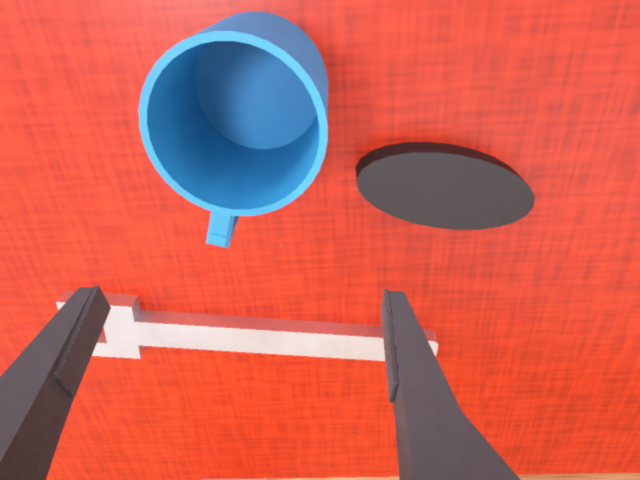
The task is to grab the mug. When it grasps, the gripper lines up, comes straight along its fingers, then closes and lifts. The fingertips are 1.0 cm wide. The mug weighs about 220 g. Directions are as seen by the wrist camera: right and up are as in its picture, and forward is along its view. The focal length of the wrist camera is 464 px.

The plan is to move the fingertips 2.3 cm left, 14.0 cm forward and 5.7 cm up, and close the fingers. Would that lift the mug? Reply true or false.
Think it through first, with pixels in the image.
Open fingertips: [179, 166] and [307, 167]
Their height above the table: 3.6 cm
Way in: clear.
The fingers overlap it by 4.2 cm from their tips.
Width at the pads: 3.7 cm
Once gripped, the pads press on it head-on.
Weight: about 220 g
Center of mass: [248, 114]
The pads can hold that.
Answer: true
